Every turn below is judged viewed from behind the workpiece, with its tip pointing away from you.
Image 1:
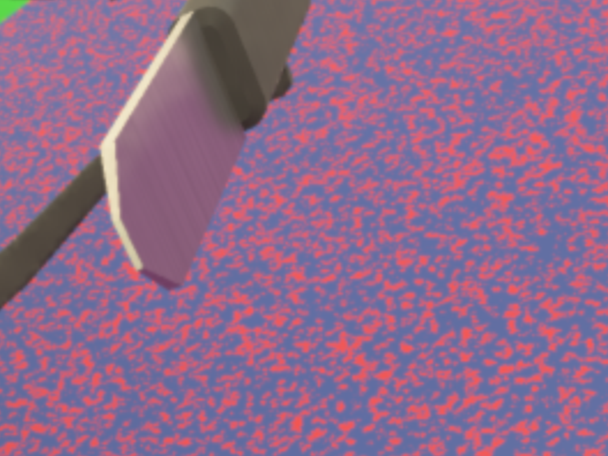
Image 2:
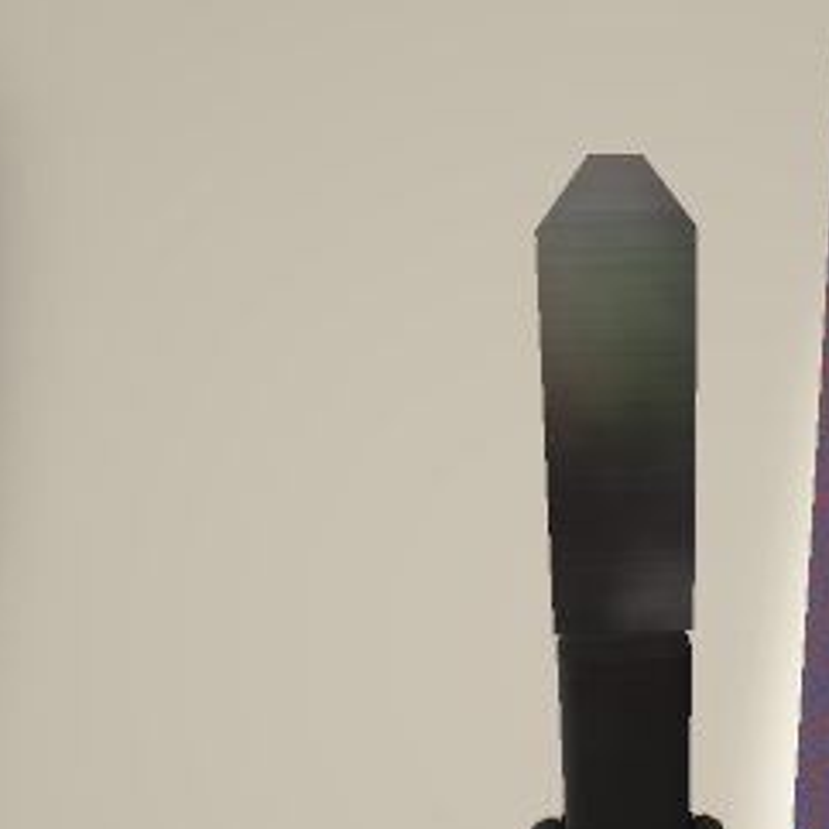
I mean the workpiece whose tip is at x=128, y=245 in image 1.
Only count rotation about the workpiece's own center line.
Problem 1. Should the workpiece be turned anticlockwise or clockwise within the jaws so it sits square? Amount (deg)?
3° anticlockwise
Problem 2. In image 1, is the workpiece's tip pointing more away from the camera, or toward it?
Toward
